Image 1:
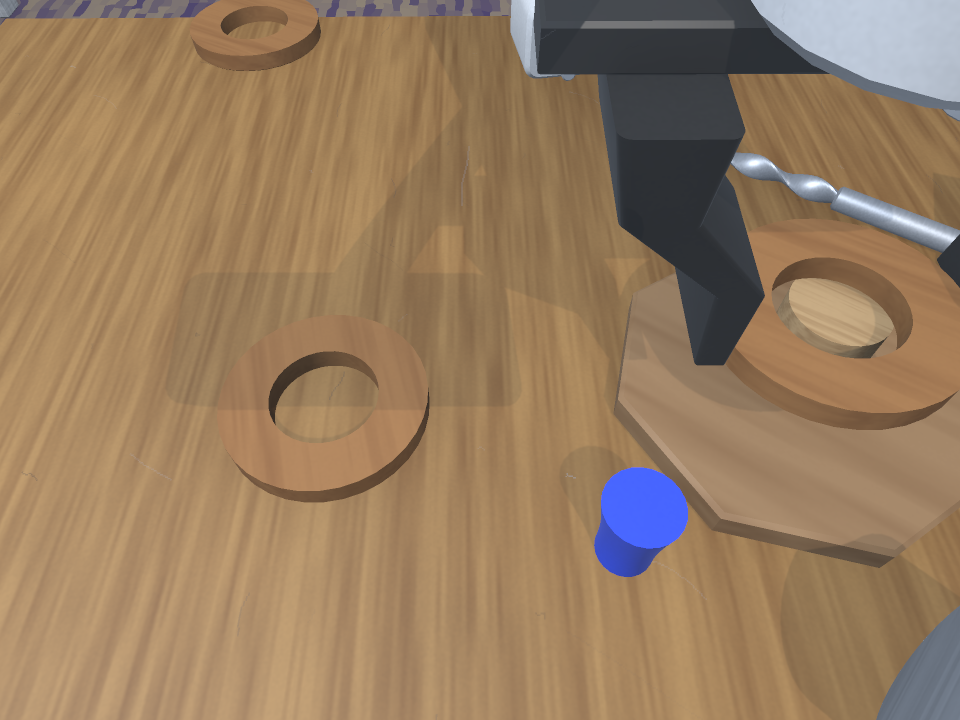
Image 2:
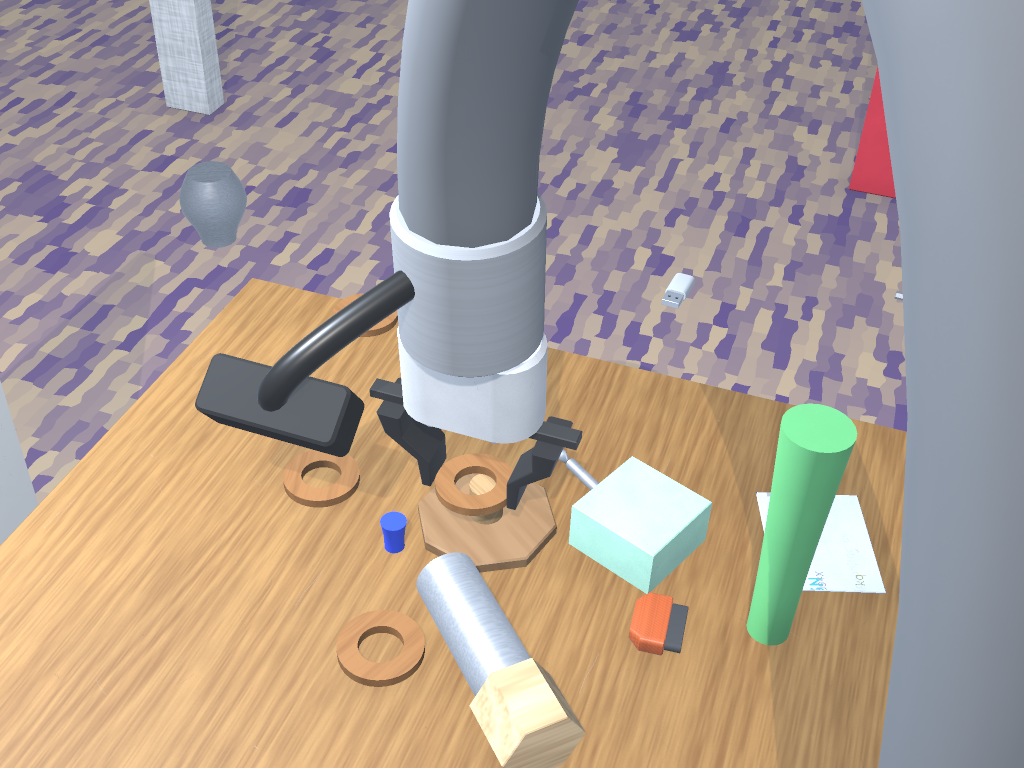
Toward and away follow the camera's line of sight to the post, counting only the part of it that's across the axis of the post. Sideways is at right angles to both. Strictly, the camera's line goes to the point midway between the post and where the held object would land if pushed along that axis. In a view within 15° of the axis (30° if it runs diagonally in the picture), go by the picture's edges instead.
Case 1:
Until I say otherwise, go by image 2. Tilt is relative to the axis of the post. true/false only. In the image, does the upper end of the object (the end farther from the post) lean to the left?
true

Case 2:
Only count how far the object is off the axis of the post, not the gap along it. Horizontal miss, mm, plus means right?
-6.0 mm

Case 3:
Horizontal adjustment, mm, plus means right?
6.0 mm

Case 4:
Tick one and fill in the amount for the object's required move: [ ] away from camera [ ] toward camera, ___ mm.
Away from camera, 3.4 mm

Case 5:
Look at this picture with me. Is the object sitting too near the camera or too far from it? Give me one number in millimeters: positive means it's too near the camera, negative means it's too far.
+3.4 mm

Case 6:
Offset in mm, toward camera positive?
3.4 mm
